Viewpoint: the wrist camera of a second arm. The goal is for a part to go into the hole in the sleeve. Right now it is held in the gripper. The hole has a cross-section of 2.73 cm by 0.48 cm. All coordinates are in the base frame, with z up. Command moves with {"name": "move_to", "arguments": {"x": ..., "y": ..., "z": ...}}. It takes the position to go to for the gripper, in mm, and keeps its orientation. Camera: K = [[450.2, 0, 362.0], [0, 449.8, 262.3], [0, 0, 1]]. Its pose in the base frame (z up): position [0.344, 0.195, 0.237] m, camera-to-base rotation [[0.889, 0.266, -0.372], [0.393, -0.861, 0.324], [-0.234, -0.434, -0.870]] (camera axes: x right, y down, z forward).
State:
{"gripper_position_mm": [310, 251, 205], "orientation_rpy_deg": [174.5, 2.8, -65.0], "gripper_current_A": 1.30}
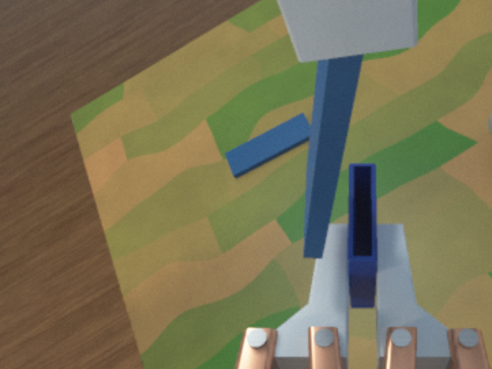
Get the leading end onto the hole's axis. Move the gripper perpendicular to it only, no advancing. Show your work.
Now at [310, 251, 205]
Move by [10, 7, -3]
x: 310 + 10 = 320
y: 251 + 7 = 258
z: 205 - 3 = 202
Final answer: {"name": "move_to", "arguments": {"x": 320, "y": 258, "z": 202}}
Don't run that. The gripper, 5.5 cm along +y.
{"name": "move_to", "arguments": {"x": 310, "y": 306, "z": 205}}
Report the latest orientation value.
[174.5, 2.8, -65.0]
